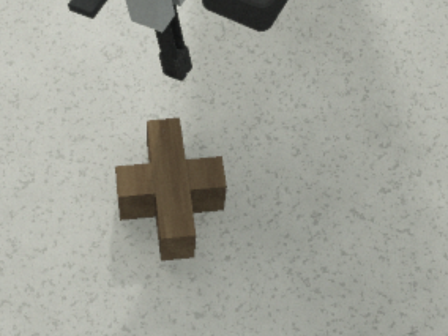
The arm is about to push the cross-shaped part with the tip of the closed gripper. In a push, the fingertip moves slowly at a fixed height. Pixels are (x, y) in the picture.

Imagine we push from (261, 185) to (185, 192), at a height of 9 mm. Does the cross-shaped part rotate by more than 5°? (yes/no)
no

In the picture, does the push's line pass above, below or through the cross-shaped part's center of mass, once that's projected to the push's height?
Through it
